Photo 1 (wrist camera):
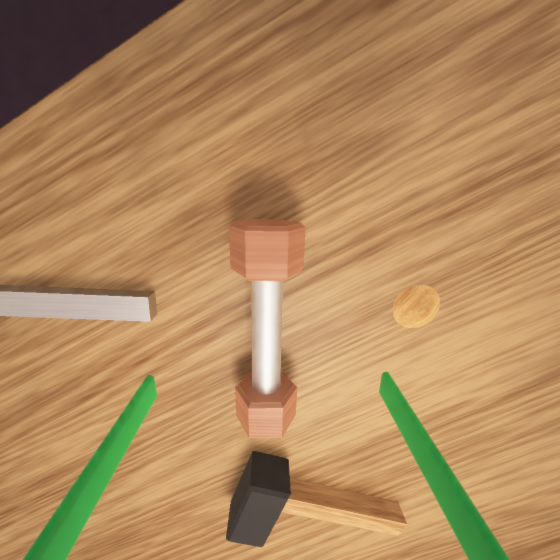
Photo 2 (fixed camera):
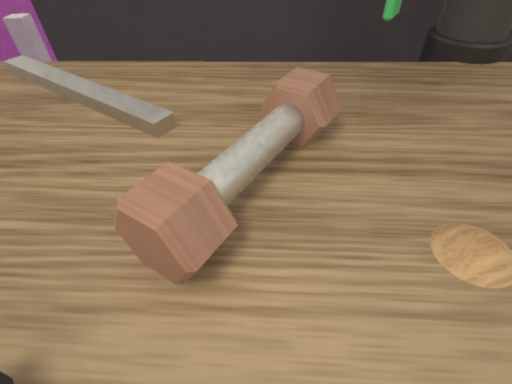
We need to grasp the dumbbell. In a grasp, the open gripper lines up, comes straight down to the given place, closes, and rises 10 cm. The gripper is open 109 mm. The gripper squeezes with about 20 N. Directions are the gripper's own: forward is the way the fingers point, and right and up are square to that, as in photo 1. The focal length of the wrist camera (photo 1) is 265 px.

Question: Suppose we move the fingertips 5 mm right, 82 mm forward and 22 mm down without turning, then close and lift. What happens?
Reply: It's held firmly, and lifts cleanly.
